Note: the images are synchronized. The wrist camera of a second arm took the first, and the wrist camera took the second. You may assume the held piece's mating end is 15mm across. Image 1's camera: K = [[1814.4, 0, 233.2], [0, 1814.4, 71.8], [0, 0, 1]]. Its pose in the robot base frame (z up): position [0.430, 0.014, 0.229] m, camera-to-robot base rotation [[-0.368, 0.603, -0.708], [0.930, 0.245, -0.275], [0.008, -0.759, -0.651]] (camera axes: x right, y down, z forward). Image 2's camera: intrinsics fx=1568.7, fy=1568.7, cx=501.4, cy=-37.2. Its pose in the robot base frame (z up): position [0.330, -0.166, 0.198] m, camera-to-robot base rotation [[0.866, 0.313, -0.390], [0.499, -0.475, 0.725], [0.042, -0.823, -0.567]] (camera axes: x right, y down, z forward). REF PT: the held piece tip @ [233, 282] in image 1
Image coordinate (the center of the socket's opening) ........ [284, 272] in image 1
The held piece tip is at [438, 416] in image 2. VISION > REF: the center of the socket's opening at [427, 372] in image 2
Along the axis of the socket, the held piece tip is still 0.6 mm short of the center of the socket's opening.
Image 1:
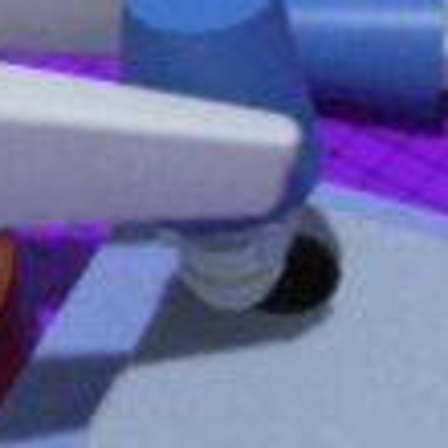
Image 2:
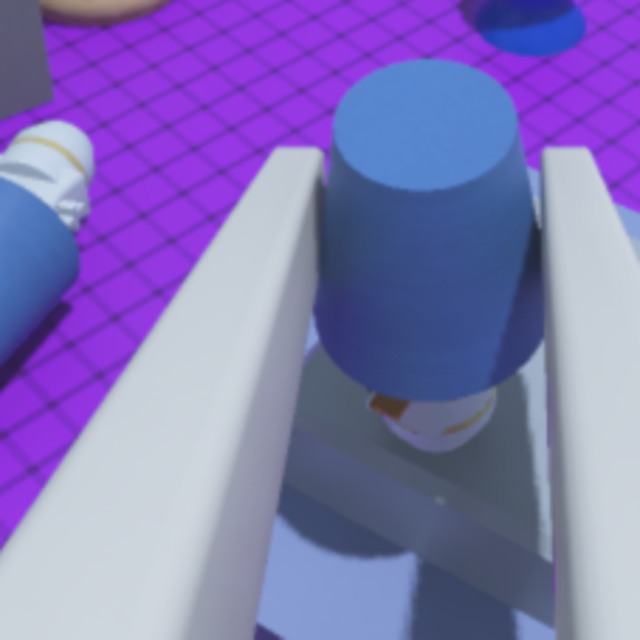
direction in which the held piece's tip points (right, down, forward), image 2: [0.00, 0.77, 0.63]
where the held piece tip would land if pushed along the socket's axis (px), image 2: [438, 419]
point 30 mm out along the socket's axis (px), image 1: [289, 120]
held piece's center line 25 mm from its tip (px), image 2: [432, 293]
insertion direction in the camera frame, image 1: [-0.01, 0.76, 0.65]
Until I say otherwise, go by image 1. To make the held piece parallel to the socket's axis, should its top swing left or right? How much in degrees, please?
right, 5.1°
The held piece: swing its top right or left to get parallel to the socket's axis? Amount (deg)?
right, 5.1°
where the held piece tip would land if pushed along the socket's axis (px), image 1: [233, 285]
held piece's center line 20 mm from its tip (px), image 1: [222, 181]
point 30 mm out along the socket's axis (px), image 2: [431, 208]
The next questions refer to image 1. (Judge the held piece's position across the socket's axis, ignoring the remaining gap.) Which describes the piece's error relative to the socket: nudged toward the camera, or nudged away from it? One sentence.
It's nudged toward the camera.
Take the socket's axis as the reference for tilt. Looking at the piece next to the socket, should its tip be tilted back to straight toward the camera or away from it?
Its tip should be tilted back away from the camera.
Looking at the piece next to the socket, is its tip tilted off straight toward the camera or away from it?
Its tip is tilted off toward the camera.
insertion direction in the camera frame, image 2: [-0.04, 0.82, 0.57]
